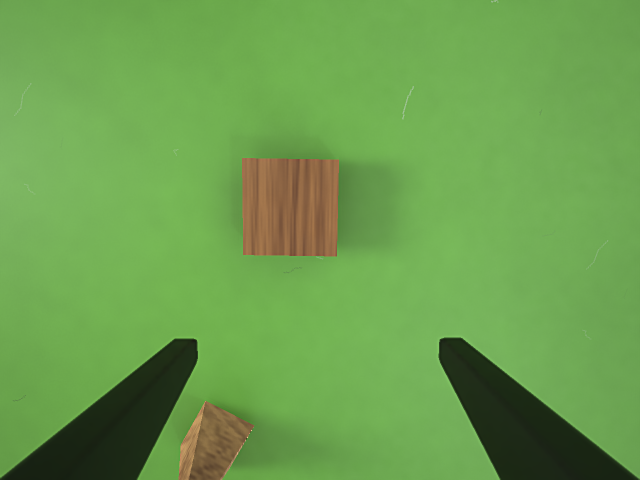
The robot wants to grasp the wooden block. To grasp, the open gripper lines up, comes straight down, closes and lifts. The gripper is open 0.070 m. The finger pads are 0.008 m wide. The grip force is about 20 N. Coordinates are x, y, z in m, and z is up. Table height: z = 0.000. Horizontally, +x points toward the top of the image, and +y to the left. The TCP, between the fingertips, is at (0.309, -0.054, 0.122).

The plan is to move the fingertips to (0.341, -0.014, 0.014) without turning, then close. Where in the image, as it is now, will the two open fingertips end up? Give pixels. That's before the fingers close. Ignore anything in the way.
(174, 205) and (309, 205)

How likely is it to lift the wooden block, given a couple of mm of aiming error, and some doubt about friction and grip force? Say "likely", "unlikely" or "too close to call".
unlikely
